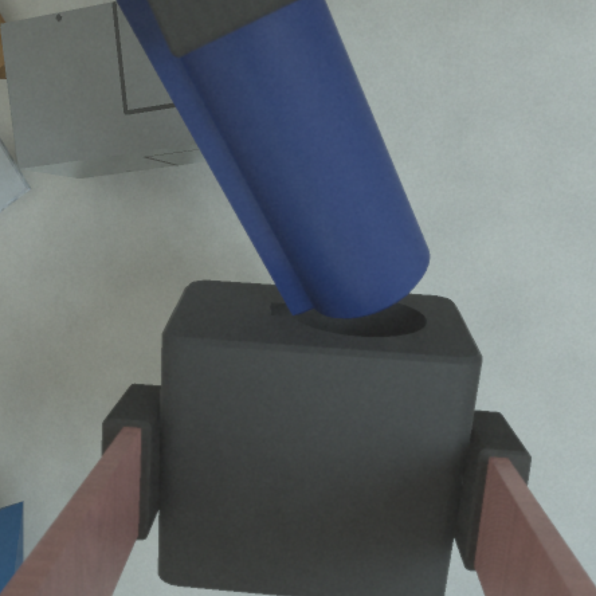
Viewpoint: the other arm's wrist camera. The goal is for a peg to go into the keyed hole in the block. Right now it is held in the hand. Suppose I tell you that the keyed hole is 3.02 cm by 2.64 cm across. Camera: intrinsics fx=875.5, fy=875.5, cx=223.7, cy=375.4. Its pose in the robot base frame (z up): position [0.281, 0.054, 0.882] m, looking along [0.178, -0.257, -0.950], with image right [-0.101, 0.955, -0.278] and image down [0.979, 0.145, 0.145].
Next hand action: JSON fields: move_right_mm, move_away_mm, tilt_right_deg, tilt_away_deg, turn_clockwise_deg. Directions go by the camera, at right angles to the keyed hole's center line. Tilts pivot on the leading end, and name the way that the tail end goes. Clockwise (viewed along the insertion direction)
{"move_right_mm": -1.7, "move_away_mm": 1.4, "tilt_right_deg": 26, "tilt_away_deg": 23, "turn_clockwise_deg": 2}

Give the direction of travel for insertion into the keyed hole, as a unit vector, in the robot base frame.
[0.98, 0.00, -0.20]

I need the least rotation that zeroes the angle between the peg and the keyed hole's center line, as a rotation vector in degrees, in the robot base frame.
[-5, -24, -23]

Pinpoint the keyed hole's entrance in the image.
[357, 314]

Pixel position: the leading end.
[370, 279]

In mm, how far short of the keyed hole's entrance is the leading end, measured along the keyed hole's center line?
8 mm

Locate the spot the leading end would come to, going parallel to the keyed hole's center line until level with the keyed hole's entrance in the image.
[366, 317]

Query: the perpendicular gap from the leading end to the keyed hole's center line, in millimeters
2 mm
